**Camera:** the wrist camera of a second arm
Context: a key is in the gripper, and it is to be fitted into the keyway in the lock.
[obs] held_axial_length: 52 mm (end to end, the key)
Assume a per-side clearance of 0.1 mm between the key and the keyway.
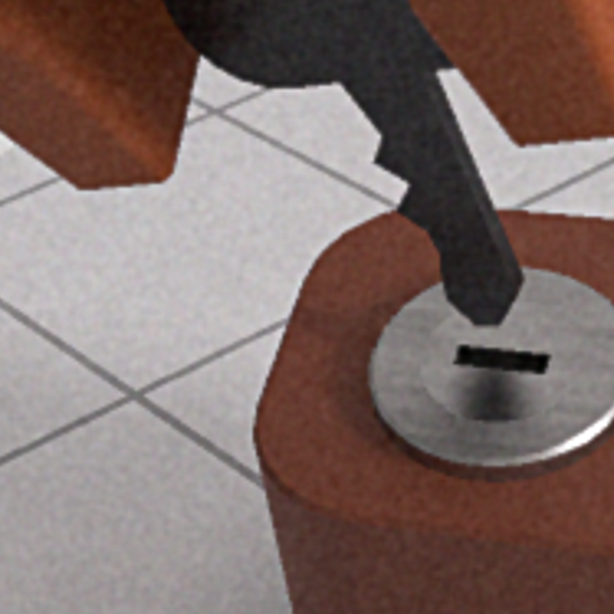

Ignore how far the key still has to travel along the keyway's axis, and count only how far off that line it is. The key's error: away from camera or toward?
Away from the camera.

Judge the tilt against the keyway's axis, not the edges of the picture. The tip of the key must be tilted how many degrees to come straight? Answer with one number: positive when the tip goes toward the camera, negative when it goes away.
-6°

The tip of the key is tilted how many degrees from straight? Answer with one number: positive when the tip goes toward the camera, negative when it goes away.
+6°

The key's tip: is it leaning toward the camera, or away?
toward

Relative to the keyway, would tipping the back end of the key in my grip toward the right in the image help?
Yes

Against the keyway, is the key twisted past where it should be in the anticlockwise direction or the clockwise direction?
clockwise

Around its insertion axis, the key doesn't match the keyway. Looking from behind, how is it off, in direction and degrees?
Clockwise by 5°
